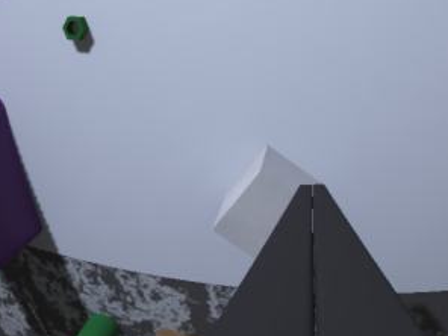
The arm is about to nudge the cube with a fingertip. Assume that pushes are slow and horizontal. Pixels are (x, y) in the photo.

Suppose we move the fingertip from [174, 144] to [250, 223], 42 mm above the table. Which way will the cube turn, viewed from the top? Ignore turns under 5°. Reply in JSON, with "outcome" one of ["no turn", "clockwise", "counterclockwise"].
{"outcome": "counterclockwise"}
